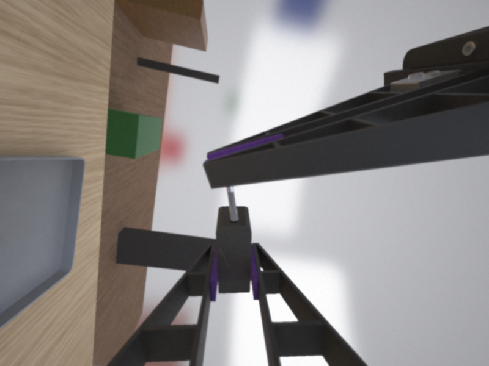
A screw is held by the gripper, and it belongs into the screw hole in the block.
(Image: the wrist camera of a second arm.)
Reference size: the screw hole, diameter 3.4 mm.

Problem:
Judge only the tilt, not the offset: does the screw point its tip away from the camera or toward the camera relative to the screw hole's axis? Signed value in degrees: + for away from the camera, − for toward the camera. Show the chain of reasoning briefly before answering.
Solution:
Tip at (234, 219)
10 mm back along its center line: (231, 196)
If it were straight, that would be at (234, 197)
The difference has a component of 0.3 px away from the camera
At about 1.13 px/mm, that's 0.3 / 1.13 = 0.3 mm
Its back end leans asin(0.3 / 10) = 2° that way, so its tip points toward the camera
Final answer: -2
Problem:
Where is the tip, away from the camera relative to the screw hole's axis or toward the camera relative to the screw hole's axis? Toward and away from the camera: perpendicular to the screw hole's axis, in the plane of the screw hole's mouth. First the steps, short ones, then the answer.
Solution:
Tip at (234, 219), screw hole at (233, 220)
Gap along the axis ≈ 2.4 mm
Pushed straight in, it lands at (234, 224)
Its miss has a component of 4.1 px toward the camera
Scale that way ≈ 1.31 px/mm
Offset = 4.1 / 1.31 = 3.1 mm
Final answer: Toward
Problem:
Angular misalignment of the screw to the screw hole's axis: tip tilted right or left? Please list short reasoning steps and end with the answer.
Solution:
Tip at (234, 219)
10 mm back along its center line: (231, 196)
If it were straight, that would be at (234, 197)
The difference has a component of 3.0 px left
At about 2.58 px/mm, that's 3.0 / 2.58 = 1.2 mm
Its back end leans asin(1.2 / 10) = 7° that way, so its tip points right
Final answer: Right
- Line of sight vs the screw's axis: 60°
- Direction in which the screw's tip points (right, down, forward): [0.12, 0.93, 0.35]
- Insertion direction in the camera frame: [0.00, 0.93, 0.38]
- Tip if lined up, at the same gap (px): (233, 215)
